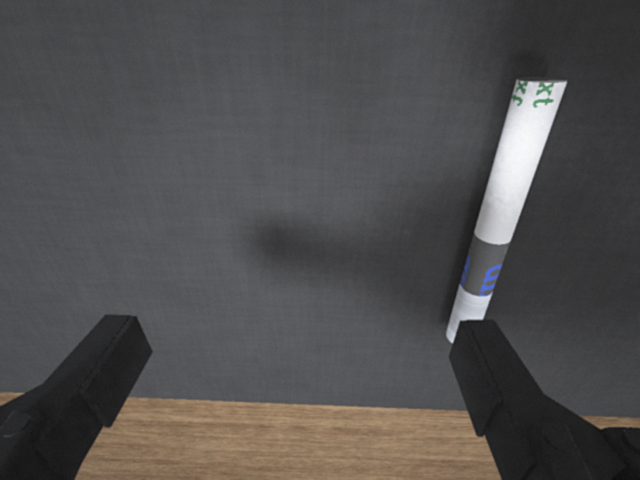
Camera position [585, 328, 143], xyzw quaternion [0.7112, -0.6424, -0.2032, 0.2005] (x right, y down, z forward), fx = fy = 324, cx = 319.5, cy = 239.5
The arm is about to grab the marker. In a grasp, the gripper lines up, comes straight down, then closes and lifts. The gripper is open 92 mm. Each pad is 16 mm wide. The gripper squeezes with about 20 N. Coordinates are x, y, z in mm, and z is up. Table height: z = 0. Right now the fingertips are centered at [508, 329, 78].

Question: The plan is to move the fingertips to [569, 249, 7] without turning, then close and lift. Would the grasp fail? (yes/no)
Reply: no
